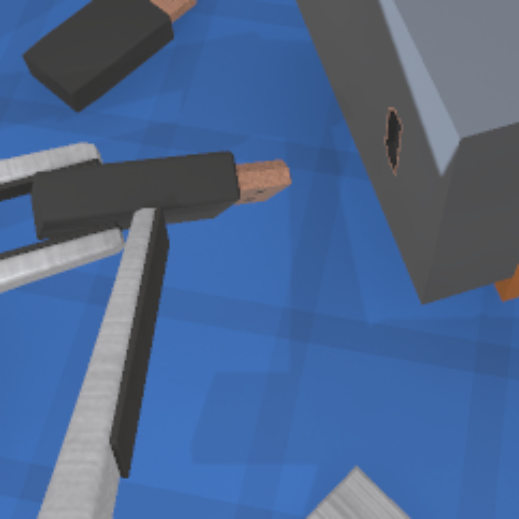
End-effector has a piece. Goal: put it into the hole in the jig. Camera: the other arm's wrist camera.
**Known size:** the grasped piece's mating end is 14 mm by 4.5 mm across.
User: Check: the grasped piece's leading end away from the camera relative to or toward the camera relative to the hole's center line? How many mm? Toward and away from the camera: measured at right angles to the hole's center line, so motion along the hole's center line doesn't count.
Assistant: 1.5 mm away
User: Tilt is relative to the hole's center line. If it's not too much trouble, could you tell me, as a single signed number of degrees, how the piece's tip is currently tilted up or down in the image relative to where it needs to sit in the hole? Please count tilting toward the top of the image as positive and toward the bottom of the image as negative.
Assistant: -8°
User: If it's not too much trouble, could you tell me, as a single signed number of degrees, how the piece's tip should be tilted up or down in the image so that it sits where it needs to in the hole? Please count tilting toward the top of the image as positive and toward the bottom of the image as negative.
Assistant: +8°
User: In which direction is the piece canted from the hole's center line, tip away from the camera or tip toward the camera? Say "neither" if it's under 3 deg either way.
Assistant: Away
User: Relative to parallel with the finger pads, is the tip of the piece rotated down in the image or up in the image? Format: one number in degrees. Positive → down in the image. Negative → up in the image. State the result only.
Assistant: 6
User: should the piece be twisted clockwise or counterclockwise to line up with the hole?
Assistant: counterclockwise
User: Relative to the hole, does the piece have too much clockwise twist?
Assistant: Yes.
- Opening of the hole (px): x=393, y=138
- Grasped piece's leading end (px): x=276, y=179
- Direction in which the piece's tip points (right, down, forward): [0.92, -0.13, 0.37]
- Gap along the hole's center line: 20.5 mm
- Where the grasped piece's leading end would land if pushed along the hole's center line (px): x=392, y=146
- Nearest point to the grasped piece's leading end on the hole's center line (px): x=275, y=171
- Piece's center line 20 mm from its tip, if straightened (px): x=158, y=212
